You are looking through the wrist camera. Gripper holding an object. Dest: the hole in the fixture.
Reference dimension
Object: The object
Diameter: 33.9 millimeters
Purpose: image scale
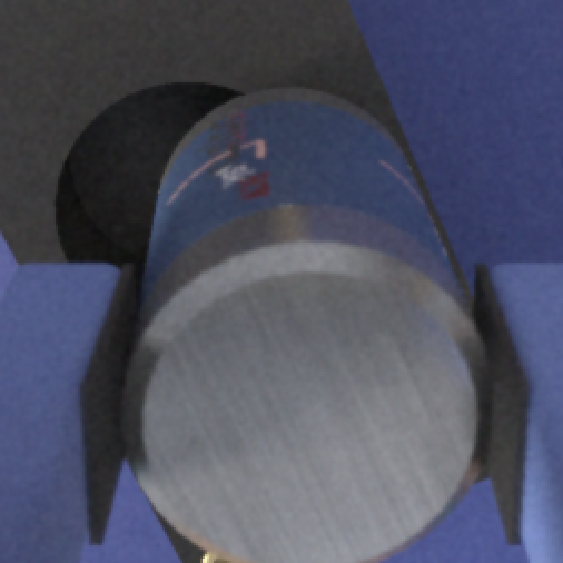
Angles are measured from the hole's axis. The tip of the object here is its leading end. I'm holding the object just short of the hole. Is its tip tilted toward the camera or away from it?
Toward the camera.
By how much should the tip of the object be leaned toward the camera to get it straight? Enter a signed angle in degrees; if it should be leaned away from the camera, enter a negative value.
-1.5°
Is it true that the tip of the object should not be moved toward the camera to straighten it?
Yes
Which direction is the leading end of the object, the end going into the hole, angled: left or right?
right
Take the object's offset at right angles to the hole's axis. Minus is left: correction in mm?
-13 mm
